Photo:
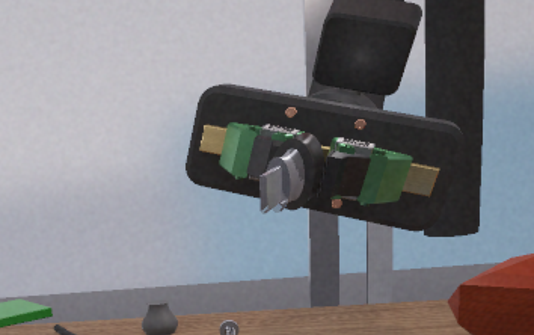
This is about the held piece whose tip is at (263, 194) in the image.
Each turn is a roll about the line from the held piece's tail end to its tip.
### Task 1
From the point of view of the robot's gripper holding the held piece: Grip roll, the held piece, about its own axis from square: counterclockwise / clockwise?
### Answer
clockwise

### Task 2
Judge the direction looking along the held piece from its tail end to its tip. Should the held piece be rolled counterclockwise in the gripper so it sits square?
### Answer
yes

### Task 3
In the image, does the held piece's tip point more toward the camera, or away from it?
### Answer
toward
